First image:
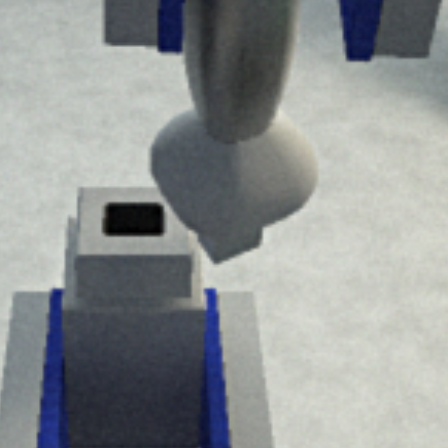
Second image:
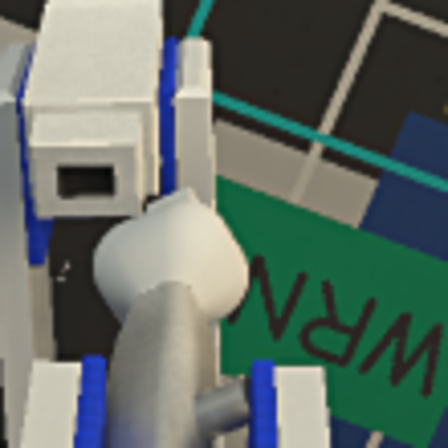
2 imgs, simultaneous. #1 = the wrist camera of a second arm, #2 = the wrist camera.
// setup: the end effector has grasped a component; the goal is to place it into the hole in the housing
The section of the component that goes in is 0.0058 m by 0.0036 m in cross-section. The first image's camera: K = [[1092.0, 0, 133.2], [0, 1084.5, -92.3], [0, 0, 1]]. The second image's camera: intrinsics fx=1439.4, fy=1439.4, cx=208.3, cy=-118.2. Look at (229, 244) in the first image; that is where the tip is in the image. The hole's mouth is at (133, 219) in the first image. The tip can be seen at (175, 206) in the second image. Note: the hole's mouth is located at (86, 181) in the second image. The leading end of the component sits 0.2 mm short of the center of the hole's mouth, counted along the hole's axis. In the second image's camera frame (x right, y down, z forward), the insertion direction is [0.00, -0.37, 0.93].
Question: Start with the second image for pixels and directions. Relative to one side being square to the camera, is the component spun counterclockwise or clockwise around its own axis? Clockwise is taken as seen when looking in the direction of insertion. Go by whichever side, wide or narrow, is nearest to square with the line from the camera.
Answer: Counterclockwise
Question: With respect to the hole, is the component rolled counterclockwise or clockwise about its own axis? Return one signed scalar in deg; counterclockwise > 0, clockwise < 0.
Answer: 26
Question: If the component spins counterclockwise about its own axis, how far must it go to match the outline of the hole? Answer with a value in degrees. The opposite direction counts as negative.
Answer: -26
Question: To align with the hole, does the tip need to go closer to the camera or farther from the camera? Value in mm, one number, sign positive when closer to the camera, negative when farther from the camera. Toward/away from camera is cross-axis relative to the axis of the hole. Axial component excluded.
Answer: 2
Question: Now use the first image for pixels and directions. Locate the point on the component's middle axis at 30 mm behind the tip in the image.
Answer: (239, 23)
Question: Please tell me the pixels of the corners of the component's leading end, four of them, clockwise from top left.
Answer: (197, 242), (244, 222), (262, 246), (214, 266)
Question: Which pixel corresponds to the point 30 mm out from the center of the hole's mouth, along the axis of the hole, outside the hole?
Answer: (133, 0)
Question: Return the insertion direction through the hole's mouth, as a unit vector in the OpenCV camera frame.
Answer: [0.00, 0.84, 0.54]
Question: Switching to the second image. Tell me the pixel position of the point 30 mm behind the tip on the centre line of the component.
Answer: (162, 388)
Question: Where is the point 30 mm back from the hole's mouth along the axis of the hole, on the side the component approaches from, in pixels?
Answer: (59, 359)
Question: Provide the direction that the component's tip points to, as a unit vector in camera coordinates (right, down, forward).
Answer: [0.02, -0.37, 0.93]
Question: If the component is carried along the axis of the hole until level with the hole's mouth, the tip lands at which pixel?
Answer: (175, 205)
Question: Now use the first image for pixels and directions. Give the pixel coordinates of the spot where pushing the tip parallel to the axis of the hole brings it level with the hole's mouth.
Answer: (229, 245)
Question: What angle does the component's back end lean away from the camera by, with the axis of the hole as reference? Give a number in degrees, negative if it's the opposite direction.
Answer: 0
